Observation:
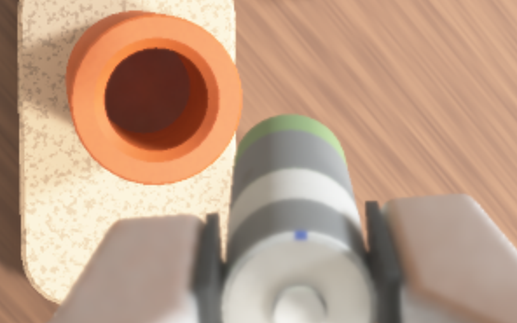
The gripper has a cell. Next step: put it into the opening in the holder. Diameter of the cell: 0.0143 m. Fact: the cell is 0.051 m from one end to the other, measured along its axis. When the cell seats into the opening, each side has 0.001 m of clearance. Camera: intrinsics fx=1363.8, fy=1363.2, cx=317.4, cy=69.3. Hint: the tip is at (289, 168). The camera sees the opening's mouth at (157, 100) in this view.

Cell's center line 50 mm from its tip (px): (299, 309)
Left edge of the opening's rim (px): (104, 101)
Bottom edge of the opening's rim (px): (157, 152)
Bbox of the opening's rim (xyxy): [104, 48, 209, 151]
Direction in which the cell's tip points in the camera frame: [-0.04, -0.18, 0.98]
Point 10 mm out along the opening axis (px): (162, 105)
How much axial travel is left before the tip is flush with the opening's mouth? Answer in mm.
Hard to tell from nearly end-on: probably 38 to 60 mm. A side view would settle it.
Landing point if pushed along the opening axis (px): (241, 134)
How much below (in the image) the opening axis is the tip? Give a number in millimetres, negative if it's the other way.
6
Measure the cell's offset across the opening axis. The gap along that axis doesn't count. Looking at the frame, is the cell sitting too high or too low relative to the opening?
Too low
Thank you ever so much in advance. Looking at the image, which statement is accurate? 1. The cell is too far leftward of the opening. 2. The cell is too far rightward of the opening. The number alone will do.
2
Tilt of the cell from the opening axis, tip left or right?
Right
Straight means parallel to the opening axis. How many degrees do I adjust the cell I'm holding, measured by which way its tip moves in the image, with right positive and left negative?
-9°
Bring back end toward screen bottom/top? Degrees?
Toward screen top, 7°
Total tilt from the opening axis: 12°
